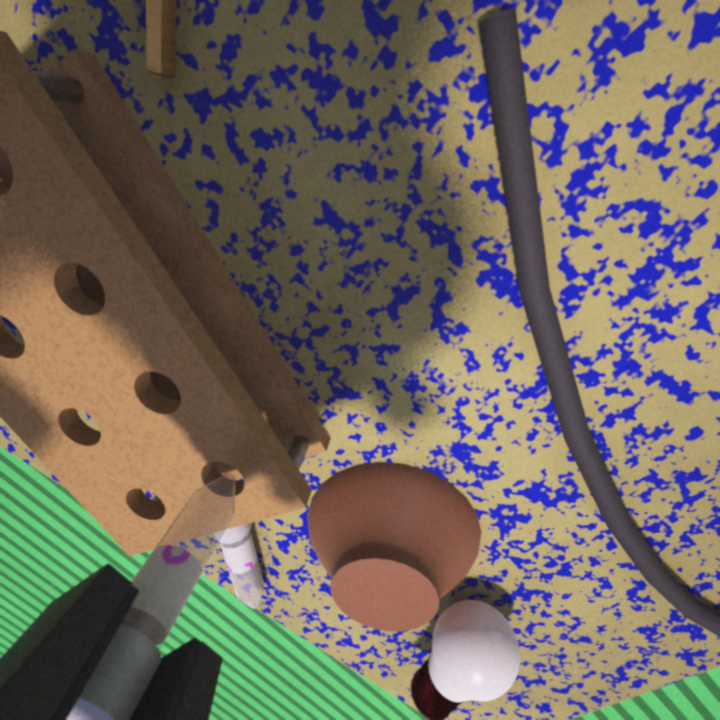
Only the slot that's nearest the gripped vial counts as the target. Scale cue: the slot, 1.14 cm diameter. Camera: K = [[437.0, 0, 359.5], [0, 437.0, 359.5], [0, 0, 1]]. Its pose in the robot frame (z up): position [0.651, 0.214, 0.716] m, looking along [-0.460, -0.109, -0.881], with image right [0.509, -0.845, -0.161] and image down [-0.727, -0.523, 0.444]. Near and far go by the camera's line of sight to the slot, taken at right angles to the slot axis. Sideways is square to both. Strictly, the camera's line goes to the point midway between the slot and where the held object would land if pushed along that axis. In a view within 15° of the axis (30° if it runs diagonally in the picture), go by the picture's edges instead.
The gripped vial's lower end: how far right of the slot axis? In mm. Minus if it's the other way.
1.3
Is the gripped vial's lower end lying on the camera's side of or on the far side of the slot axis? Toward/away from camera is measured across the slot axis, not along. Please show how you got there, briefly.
Tip at (230, 477), slot at (222, 479)
Gap along the axis ≈ 1.3 mm
Pushed straight in, it lands at (232, 473)
Its miss has a component of 10.0 px towards the camera
Scale that way ≈ 2.86 px/mm
Offset = 10.0 / 2.86 = 3.5 mm
=> camera's side
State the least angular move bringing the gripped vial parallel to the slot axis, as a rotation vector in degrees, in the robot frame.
[0, 0, 0]
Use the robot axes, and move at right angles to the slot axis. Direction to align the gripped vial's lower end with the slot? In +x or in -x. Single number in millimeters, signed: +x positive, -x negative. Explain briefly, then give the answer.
Move right ≈ -1.3 mm, along [-0.01, -1.00, 0.00]
Move away from the camera ≈ 3.5 mm, along [-1.00, 0.01, 0.00]
x: -1.3 × -0.01 + 3.5 × -1.0 = -3.5 mm
=> -3.5
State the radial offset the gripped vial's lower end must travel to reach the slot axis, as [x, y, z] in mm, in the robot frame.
[-3.5, 1.3, 0.0]
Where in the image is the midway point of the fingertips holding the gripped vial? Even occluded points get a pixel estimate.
(139, 631)
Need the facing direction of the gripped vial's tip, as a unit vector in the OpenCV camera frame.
[0.16, -0.44, 0.88]
